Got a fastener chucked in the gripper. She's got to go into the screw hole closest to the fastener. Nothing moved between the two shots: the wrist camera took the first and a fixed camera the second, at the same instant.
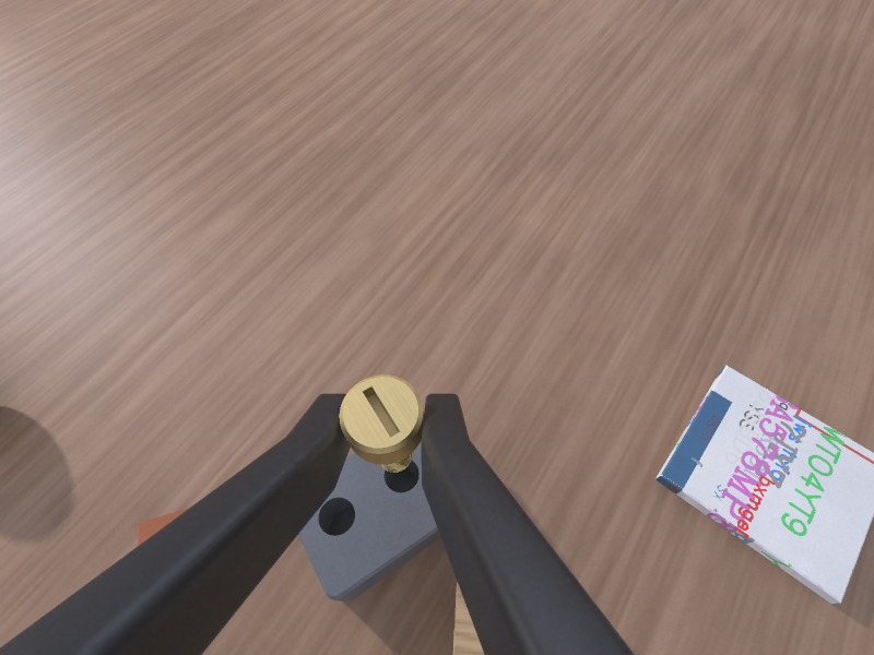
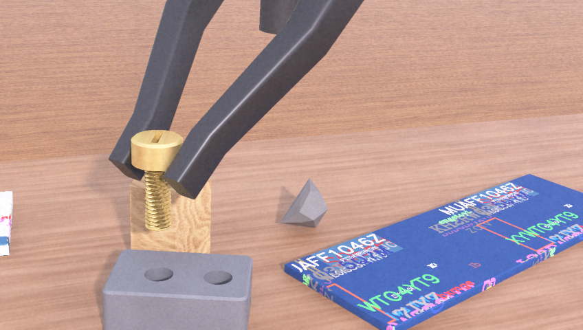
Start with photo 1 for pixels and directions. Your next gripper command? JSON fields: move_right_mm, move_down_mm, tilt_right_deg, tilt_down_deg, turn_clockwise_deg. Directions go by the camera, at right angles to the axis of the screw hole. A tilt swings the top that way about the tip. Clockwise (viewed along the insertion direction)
{"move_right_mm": 0.1, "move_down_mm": 0.1, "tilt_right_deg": 0, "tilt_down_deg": 0, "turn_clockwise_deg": 0}
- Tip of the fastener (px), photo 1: (395, 455)
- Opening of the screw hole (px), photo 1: (401, 474)
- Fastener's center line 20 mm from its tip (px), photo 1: (388, 433)
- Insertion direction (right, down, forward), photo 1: [0.00, 0.50, 0.87]
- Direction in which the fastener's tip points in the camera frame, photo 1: [0.00, 0.50, 0.87]
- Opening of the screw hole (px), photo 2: (158, 274)
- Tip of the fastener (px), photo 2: (158, 226)
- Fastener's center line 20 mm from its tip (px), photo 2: (157, 177)
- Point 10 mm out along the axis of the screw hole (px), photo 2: (158, 251)
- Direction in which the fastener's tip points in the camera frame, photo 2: [-0.05, 0.93, 0.36]
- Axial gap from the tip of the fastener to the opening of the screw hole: 21 mm
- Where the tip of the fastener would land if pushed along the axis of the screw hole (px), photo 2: (158, 274)
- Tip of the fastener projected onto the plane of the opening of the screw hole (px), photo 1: (401, 474)
